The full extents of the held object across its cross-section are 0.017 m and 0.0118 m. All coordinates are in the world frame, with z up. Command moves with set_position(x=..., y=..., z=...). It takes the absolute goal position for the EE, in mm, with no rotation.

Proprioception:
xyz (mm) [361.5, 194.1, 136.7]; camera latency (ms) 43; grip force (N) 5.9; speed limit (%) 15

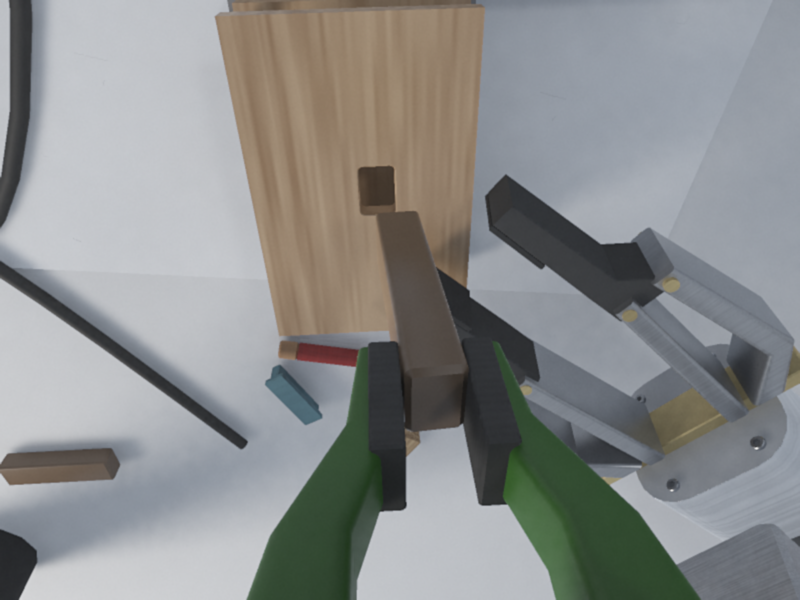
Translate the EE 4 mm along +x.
set_position(x=365.5, y=194.1, z=136.7)
